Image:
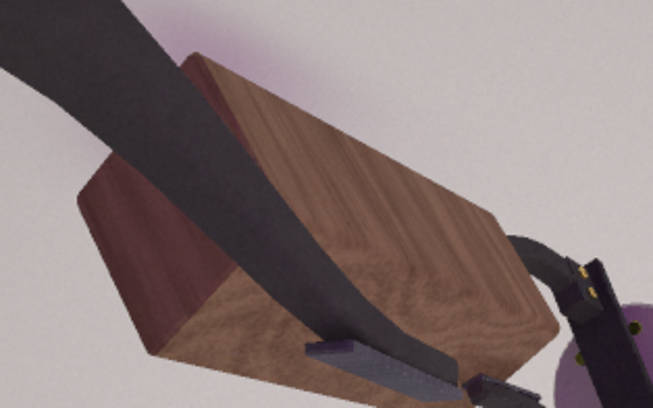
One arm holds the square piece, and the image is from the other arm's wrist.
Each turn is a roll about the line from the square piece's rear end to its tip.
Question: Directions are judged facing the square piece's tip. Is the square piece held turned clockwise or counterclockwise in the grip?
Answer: counterclockwise
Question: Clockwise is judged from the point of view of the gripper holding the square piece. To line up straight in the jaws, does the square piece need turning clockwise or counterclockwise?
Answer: counterclockwise
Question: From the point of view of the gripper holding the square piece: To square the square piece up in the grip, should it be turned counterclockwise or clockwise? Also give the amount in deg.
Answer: counterclockwise, 9.5°
